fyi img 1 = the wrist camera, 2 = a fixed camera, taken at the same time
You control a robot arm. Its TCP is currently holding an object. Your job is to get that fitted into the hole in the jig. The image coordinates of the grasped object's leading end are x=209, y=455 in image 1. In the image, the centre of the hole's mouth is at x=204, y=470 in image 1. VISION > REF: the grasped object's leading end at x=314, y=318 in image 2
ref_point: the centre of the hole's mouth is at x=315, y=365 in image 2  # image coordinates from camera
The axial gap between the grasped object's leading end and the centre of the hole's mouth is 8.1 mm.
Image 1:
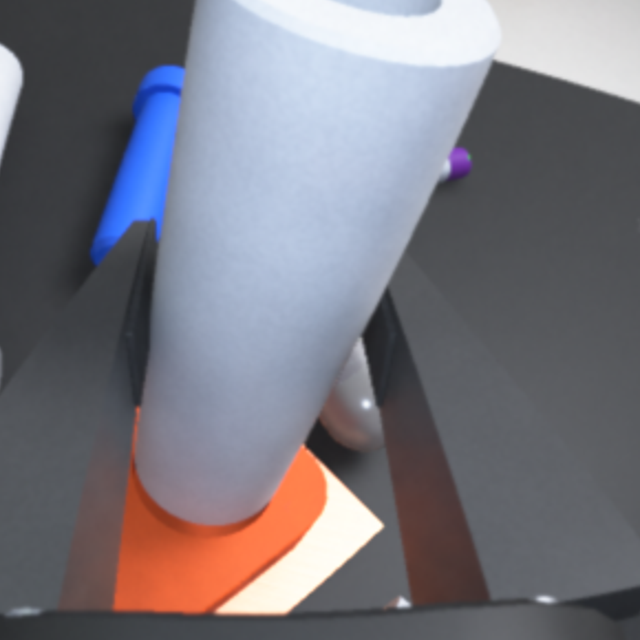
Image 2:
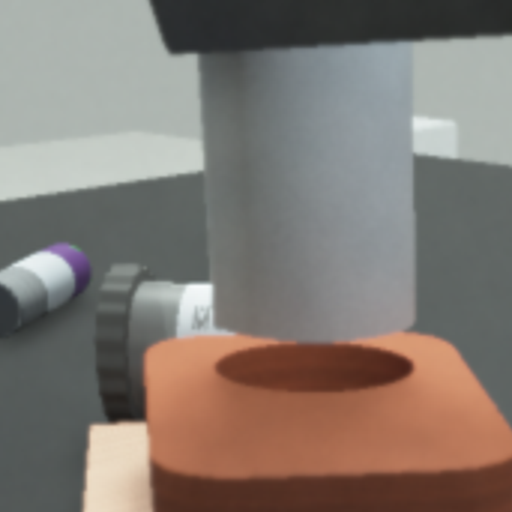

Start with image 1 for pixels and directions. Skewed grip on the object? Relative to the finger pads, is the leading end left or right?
Left
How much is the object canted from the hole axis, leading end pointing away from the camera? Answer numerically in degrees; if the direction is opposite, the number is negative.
-0.1
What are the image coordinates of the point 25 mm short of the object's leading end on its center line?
x=227, y=400
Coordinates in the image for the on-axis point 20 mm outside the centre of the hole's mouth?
x=217, y=431
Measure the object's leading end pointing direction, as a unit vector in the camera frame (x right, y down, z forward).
[-0.19, 0.71, 0.68]
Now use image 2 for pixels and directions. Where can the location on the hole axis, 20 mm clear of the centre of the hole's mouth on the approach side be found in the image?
x=312, y=247
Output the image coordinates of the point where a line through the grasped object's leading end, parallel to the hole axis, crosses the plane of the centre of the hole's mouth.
x=315, y=365
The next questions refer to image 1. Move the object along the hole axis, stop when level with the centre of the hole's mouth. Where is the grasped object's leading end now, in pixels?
x=204, y=470
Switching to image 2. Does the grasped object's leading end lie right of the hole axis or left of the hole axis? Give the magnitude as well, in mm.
0.0 mm
